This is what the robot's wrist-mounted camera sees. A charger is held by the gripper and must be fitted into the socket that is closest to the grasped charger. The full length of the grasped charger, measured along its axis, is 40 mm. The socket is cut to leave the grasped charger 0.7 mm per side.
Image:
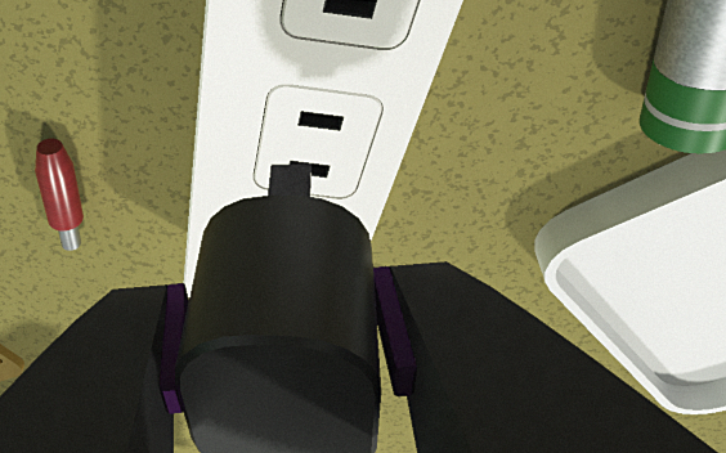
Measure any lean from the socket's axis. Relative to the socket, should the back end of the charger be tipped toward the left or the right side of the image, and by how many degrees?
Toward the right side, 2 degrees
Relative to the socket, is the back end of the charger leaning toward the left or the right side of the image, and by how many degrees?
Toward the left side, 2 degrees
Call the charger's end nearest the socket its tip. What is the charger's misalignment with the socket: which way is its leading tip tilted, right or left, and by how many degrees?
Right, 2 degrees
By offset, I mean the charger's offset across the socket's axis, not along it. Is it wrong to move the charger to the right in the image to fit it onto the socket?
No
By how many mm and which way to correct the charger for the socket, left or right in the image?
4 mm right
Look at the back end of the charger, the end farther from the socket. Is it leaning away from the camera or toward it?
Toward it
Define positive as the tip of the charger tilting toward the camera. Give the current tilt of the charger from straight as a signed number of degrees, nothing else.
-3
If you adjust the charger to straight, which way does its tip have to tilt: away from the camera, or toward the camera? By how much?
Toward the camera, 3 degrees
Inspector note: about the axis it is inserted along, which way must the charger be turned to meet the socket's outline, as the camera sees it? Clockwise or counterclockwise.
clockwise
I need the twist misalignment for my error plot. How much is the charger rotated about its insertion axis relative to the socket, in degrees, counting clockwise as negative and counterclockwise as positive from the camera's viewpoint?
12°
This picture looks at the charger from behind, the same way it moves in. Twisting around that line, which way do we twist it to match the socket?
Clockwise.
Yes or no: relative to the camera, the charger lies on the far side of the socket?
No
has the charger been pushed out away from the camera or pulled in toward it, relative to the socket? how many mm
pulled in toward the camera, 10 mm
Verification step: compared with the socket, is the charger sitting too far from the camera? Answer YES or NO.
NO
